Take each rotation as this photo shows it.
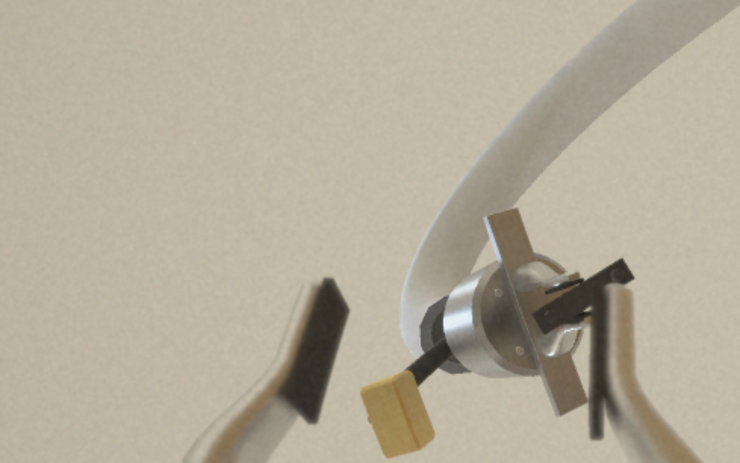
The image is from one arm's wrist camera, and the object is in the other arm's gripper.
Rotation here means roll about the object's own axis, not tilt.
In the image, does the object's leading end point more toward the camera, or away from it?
toward
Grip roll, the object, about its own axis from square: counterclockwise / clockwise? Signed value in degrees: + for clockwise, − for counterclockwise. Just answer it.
-12
